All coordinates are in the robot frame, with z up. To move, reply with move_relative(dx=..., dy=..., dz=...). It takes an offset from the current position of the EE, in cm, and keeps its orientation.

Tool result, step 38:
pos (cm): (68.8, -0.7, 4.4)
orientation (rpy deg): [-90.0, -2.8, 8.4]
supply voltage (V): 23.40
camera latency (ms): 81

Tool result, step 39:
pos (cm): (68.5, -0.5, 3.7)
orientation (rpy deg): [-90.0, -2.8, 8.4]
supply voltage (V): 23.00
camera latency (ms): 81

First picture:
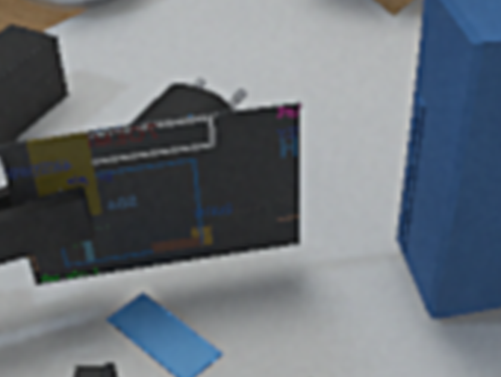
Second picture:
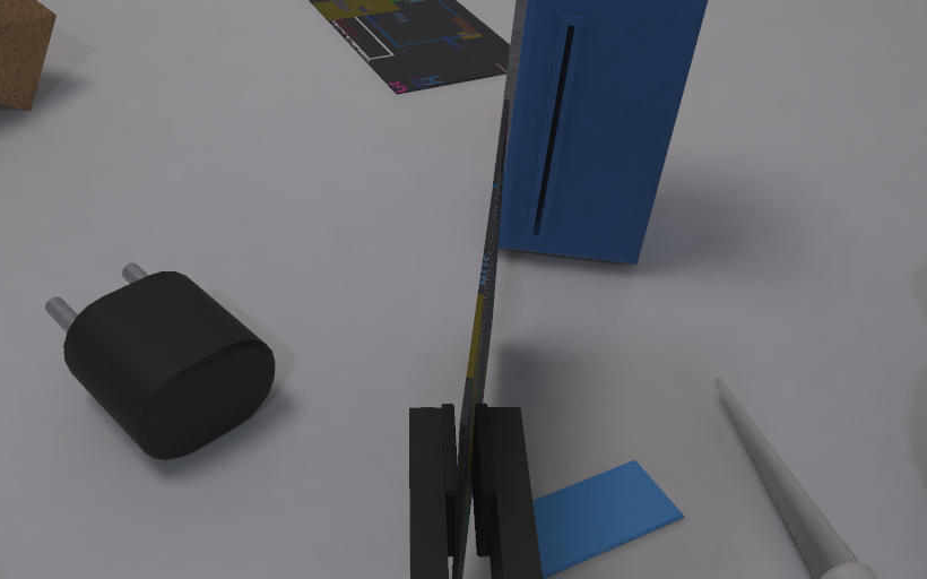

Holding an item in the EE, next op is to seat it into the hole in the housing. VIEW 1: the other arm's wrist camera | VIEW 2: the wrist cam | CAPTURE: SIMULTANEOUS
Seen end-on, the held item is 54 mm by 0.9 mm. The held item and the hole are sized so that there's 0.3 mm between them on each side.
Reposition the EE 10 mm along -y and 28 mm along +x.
move_relative(dx=2.8, dy=-1.0, dz=0.0)
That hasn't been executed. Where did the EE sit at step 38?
(68.8, -0.7, 4.4)
